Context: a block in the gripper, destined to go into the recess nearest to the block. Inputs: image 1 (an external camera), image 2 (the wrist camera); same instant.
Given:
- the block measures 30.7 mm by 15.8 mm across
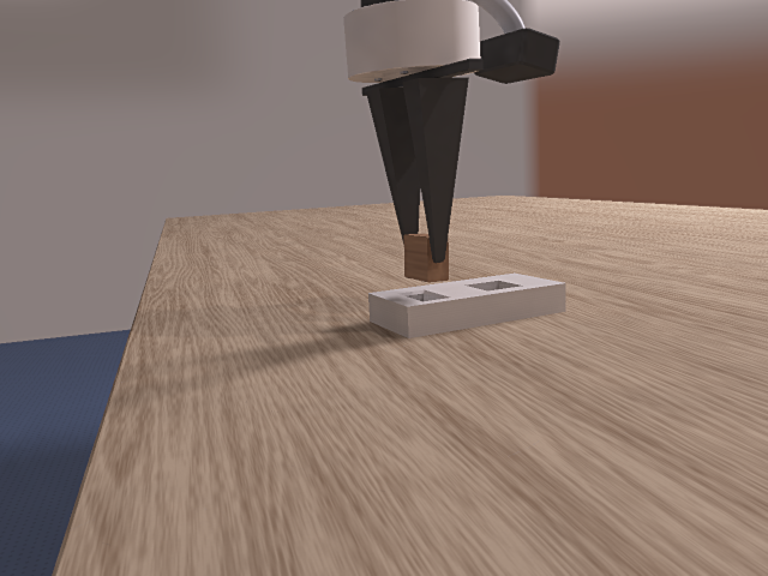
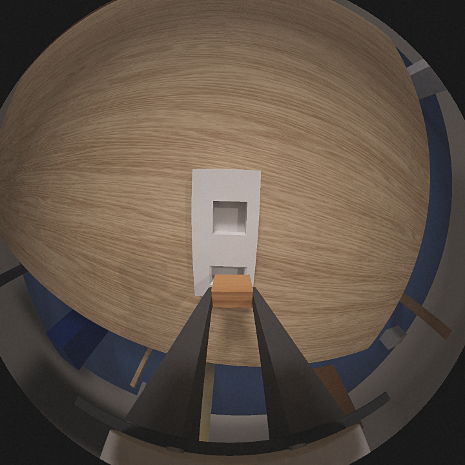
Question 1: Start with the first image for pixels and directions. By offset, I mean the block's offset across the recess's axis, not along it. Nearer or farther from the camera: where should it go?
farther

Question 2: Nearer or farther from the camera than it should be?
nearer

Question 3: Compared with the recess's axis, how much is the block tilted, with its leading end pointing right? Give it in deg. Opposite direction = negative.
-2

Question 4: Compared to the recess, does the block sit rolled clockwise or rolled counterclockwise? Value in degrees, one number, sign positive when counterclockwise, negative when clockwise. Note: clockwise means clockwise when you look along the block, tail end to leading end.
2
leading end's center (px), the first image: (426, 279)
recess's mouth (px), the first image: (423, 295)
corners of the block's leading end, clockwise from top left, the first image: (405, 277), (424, 276), (447, 280), (428, 282)
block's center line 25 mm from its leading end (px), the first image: (425, 241)
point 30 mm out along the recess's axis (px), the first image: (421, 251)
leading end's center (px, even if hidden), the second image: (232, 282)
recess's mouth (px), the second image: (227, 276)
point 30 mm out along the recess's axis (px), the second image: (227, 293)
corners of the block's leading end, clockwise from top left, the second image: (215, 274), (248, 274), (248, 288), (216, 288)
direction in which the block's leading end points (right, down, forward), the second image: [0.02, -0.18, 0.98]
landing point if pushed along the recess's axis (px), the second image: (232, 276)
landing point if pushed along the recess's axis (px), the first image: (427, 296)

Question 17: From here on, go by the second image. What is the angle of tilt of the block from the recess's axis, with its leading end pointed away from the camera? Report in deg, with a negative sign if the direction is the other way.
2

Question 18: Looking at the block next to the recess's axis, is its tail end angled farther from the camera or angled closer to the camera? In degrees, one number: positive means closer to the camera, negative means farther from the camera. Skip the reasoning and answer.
2
